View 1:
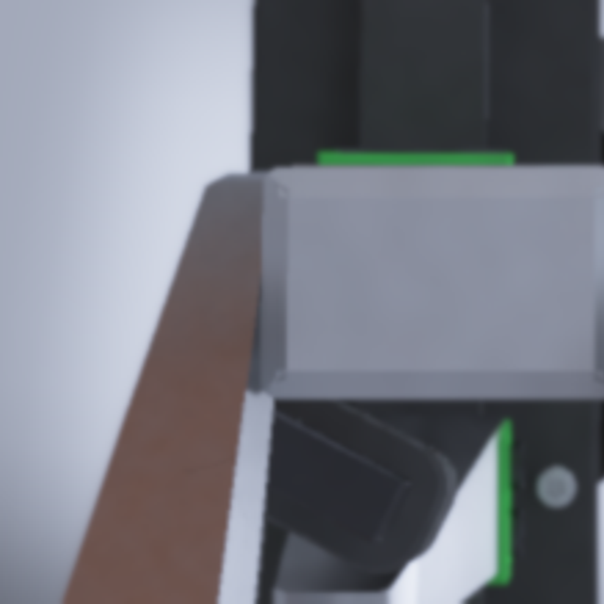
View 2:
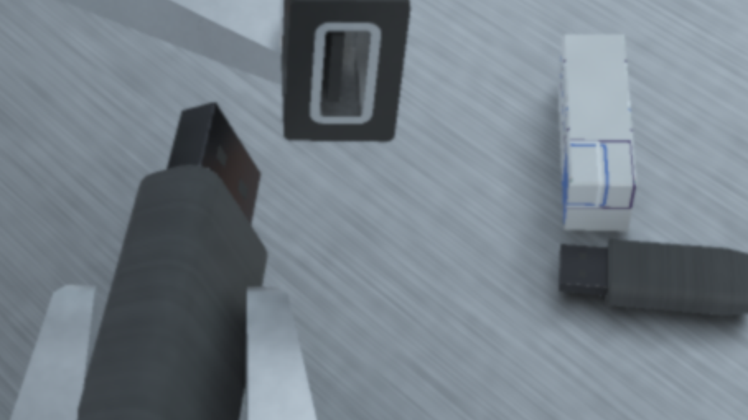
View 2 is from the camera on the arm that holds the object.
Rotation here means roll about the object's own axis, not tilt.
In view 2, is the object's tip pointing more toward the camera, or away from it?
Away
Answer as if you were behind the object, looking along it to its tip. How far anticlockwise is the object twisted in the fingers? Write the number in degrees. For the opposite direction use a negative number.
27
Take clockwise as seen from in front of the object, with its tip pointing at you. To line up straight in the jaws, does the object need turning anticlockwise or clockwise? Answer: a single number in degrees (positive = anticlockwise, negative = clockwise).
27
